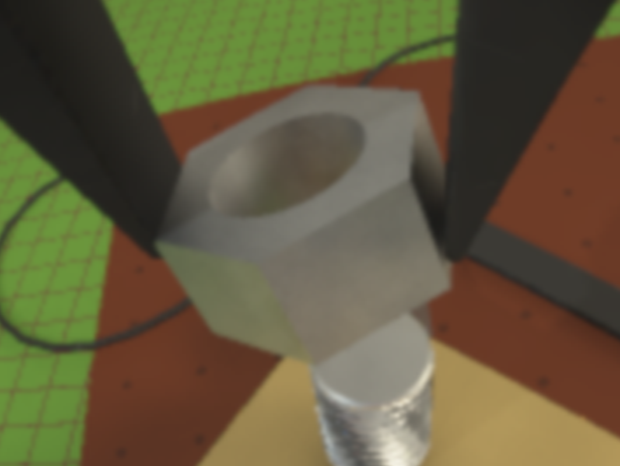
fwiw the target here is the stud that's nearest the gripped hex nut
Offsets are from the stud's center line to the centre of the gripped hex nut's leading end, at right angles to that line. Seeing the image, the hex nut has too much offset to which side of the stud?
The left
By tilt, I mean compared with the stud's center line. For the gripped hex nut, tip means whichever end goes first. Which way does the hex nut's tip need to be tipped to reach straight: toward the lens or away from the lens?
Away from the lens, by 12°.
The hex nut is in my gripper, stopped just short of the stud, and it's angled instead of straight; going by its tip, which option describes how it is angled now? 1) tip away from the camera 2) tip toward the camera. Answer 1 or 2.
2
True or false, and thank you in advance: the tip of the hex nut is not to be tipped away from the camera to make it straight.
False
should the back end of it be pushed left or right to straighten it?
right
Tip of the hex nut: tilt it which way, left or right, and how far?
16° to the left
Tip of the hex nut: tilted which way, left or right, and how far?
16° to the right
